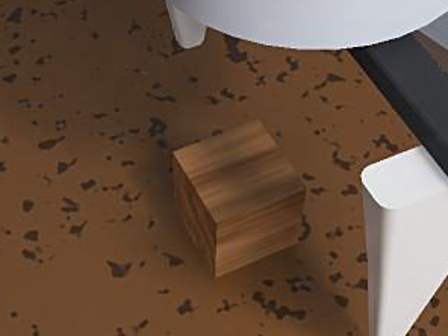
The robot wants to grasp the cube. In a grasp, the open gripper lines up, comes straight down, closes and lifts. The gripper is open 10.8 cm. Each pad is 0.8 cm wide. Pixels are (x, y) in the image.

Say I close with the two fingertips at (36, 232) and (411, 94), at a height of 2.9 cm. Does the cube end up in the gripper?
No
